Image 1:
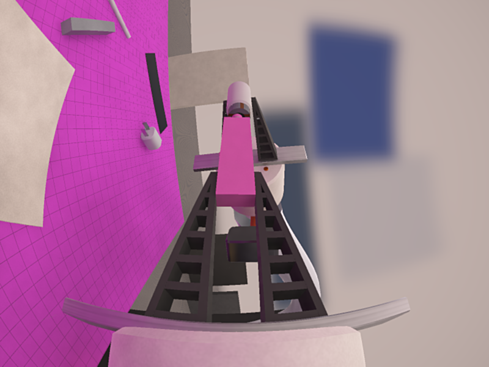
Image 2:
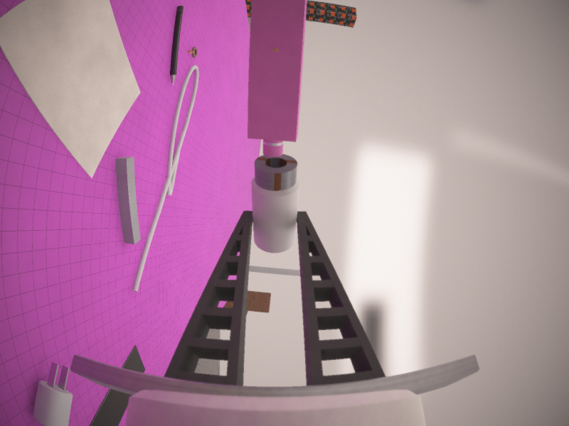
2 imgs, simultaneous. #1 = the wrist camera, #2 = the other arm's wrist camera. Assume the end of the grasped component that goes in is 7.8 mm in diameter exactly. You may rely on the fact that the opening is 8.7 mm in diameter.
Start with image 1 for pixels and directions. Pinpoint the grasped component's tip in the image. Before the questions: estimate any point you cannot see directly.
(237, 118)

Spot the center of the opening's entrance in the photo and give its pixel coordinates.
(239, 117)

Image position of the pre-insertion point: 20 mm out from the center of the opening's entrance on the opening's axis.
(239, 134)

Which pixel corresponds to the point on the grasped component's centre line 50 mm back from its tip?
(236, 161)

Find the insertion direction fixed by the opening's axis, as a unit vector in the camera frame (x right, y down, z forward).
[-0.02, -0.79, 0.61]

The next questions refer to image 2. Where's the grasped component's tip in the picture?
(272, 153)

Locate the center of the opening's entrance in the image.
(275, 162)

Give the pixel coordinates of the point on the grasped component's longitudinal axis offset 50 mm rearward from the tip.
(278, 22)

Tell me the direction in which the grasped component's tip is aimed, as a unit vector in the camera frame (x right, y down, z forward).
[-0.05, 0.86, 0.52]

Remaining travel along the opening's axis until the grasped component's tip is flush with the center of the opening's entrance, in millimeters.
3 mm

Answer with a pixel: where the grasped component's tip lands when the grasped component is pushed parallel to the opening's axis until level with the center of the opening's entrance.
(272, 160)

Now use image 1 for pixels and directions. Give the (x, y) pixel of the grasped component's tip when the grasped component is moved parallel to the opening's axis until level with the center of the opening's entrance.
(237, 115)

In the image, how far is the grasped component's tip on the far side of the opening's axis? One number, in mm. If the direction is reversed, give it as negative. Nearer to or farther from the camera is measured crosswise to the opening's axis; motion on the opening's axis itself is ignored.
-1

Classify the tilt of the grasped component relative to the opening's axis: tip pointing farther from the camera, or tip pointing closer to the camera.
farther

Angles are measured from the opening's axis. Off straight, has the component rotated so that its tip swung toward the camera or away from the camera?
Away from the camera

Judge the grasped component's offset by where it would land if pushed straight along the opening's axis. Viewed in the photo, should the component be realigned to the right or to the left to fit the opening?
Right

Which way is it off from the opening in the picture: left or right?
Left

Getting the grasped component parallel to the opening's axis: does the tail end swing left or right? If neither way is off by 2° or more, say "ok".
ok

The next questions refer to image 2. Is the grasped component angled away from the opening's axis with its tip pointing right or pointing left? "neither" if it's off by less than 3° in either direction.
neither

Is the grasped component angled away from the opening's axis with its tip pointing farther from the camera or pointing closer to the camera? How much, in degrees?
closer, 8°

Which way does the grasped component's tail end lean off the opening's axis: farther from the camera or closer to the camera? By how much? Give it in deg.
farther, 8°
